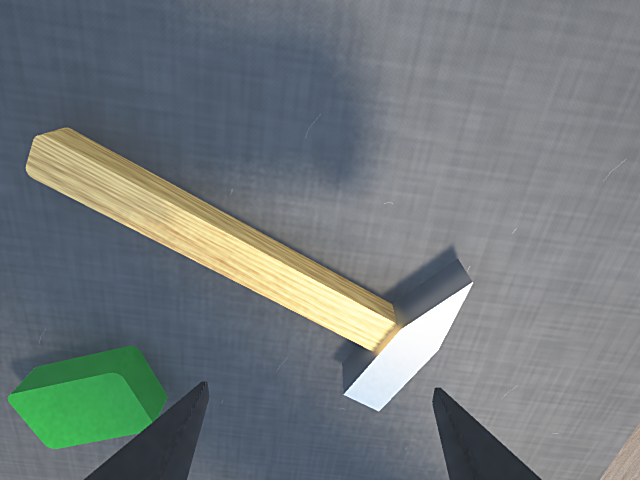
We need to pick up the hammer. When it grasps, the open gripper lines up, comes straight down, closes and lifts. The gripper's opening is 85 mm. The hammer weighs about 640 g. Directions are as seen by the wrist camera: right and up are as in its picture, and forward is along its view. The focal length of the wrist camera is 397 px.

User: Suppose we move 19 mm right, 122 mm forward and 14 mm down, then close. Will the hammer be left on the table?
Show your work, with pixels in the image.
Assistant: Open fingertips: [286, 343] and [410, 346]
Their height above the table: 7 mm
Way in: a finger hits the hammer at [419, 364].
Answer: Yes

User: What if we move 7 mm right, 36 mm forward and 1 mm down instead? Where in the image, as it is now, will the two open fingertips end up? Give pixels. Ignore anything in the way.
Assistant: [243, 361] and [425, 366]

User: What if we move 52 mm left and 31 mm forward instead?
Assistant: [113, 363] and [299, 368]
